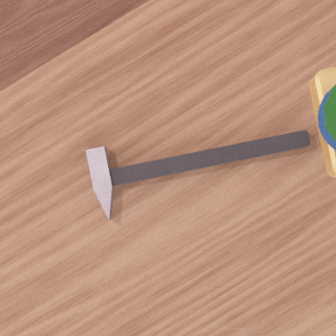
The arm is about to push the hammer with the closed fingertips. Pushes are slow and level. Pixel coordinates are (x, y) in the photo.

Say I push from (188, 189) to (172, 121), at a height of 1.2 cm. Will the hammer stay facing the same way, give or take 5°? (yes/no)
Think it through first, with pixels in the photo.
In the photo, it goes mostly up.
The center of mass is at (118, 174).
The push's line passes right of the center of mass.
Pushing up, right of the center of mass, turns it counterclockwise.
Answer: no
